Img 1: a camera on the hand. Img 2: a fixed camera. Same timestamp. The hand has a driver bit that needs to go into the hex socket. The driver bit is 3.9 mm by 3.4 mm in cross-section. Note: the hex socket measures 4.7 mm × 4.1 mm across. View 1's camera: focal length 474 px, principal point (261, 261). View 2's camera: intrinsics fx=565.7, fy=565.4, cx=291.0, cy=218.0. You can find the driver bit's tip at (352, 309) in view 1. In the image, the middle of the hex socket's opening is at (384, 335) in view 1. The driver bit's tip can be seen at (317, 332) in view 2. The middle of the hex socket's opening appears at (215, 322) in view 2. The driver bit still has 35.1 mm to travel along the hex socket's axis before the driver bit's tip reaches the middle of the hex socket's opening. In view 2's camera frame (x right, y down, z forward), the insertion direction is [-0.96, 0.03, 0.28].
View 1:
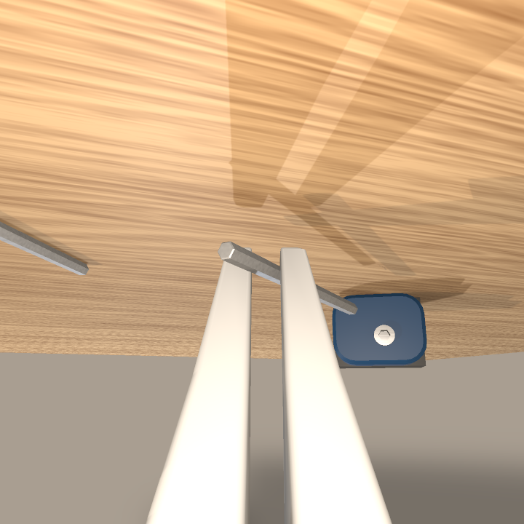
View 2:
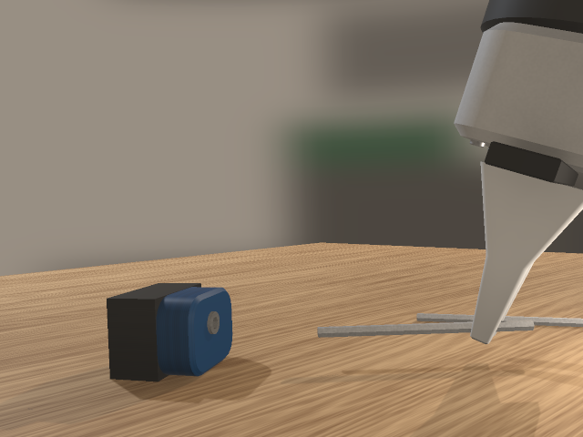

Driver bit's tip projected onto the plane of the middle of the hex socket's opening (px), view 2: (227, 329)
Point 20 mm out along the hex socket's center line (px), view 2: (267, 324)
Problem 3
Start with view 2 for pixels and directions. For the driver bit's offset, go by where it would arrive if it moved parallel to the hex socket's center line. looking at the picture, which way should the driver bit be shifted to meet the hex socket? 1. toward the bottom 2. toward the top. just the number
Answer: 2
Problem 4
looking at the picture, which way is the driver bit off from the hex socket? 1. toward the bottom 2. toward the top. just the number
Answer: 1
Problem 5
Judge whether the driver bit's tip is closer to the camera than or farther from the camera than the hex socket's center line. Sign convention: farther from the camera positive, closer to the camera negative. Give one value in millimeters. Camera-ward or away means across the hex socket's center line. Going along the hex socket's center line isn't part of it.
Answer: 12
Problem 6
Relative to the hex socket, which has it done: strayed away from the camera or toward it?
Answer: away
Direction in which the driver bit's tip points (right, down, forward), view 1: [0.48, 0.23, 0.85]
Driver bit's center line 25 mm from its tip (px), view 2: (386, 329)
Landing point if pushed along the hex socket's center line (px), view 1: (355, 323)
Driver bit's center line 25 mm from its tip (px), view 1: (324, 296)
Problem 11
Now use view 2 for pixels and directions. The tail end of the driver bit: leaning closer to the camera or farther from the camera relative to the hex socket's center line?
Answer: Farther
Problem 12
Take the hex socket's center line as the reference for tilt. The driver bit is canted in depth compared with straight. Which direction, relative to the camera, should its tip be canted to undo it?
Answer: Away from the camera
